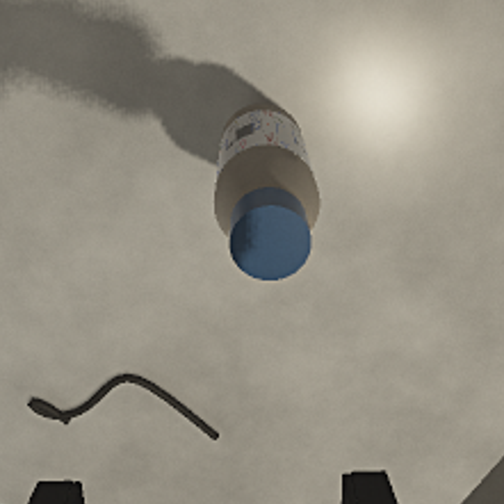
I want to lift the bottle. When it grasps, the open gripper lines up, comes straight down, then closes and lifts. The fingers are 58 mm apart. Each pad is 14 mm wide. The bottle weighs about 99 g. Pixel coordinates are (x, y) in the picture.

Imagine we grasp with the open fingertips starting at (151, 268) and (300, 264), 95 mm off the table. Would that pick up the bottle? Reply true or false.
false
